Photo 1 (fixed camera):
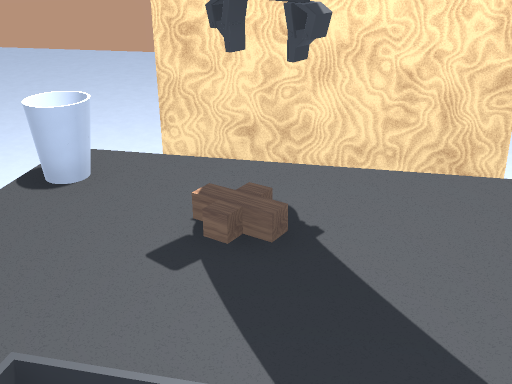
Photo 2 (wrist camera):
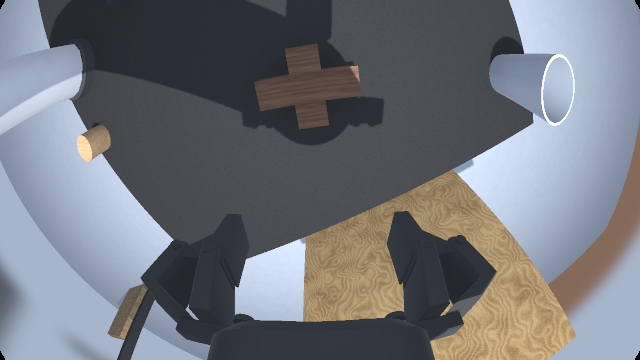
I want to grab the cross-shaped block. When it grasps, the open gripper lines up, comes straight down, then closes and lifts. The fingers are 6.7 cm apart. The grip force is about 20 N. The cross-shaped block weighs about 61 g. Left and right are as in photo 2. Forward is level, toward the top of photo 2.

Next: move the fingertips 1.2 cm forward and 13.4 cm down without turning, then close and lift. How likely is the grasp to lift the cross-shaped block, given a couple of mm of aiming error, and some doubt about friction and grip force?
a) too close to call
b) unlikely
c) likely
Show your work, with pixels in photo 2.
Open fingertips: (281, 122) and (351, 121)
Their height above the table: 1.6 cm
Way in: clear.
The fingers overlap it by 1.1 cm from their tips.
Width at the pads: 2.9 cm
Once gripped, the pads press on it about 5° from head-on.
Weight: about 61 g
Center of mass: (308, 85), 3.2 cm horizontally from the middle of where it's gripped
The pads can hold that.
Answer: c

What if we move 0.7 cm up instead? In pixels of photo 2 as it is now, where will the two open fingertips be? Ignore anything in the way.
(242, 240) and (393, 238)

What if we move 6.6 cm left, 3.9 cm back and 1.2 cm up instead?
(161, 282) and (259, 296)

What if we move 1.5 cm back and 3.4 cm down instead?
(263, 211) and (371, 210)

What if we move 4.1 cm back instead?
(260, 281) and (375, 279)

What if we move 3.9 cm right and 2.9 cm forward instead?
(333, 175) and (477, 174)

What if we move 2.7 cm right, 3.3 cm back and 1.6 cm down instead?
(306, 253) and (412, 247)

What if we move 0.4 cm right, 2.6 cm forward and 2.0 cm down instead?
(254, 160) and (394, 158)

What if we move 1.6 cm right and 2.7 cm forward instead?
(271, 180) and (435, 177)
